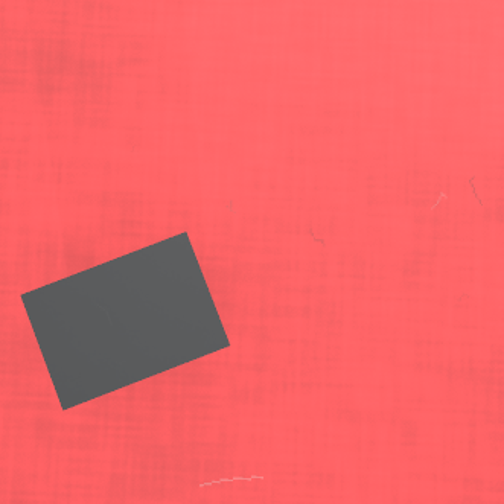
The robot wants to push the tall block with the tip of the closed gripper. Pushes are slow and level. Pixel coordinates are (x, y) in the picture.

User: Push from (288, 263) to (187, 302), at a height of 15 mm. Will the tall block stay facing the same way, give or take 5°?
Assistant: Yes.
